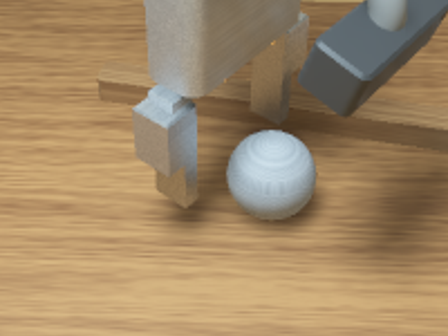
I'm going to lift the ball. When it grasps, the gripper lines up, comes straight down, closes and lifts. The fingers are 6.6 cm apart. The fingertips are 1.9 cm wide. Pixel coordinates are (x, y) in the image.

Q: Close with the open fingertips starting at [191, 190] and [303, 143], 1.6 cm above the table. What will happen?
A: It's held firmly, and lifts cleanly.
